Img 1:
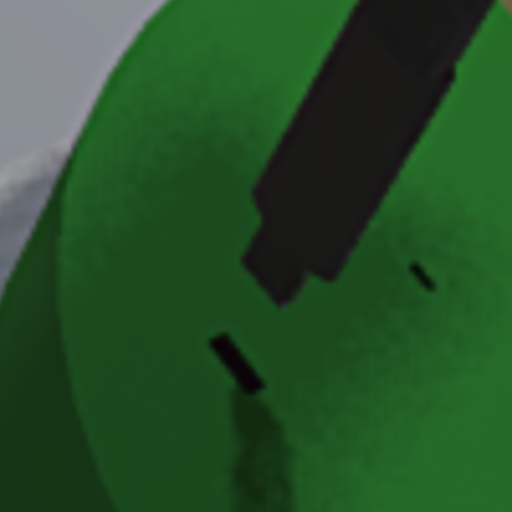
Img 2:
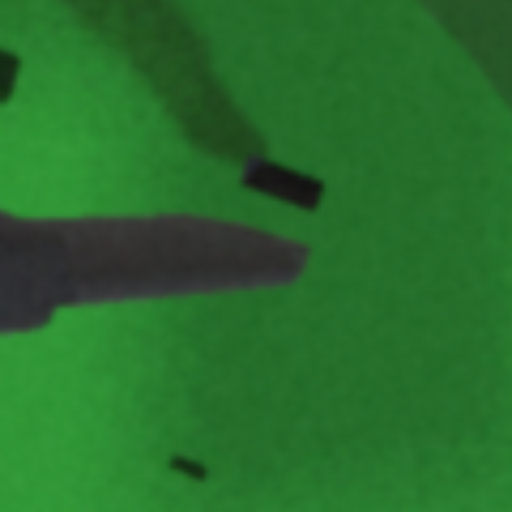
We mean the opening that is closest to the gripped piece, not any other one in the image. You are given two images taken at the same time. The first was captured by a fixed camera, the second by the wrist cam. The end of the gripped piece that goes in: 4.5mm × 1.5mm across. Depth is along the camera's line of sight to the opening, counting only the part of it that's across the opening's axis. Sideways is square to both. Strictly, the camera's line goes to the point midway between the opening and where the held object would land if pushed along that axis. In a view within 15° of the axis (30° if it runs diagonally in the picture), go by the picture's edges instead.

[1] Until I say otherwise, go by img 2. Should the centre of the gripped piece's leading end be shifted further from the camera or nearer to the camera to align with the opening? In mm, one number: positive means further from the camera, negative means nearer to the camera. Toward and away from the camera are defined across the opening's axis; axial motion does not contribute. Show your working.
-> Img 2: leading end at [271, 247], opening at [281, 183]
Img 1: leading end at [267, 281], opening at [236, 364]
Let g be the gap along the axis, d the offset away from img 2's camera, and s the offset downward in img 2
s ≈ 3.4 mm
In img 2 it looks 0.6 mm out along the axis: 0.41 g + 0.91 d - 0.03 s = 0.6
In img 1 it looks 5.7 mm out along the axis: 0.63 g - 0.09 d + 0.78 s = 5.7
Solving: g = 4.6 mm, d = -1.3 mm
Answer: 1.3
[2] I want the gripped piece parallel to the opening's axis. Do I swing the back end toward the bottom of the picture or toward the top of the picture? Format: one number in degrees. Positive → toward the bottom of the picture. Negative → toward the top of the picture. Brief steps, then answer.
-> Leading end at [271, 247]
20 mm back along its center line: [83, 258]
If it were straight, that would be at [83, 260]
The difference has a component of 1.8 px toward the top of the picture
At about 22.5 px/mm, that's 1.8 / 22.5 = 0.1 mm
Its back end leans asin(0.1 / 20) = 0° that way
Answer: 0
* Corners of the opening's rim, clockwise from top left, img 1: [205, 341], [226, 331], [268, 386], [247, 396]
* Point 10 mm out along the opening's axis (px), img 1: [285, 280]
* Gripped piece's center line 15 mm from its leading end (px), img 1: [342, 150]
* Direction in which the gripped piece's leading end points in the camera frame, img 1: [-0.28, 0.50, 0.82]
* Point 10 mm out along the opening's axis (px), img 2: [199, 184]
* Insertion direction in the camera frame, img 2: [0.55, -0.05, 0.83]
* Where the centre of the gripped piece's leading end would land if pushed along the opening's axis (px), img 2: [308, 244]
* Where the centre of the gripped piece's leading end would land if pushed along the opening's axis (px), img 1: [244, 321]
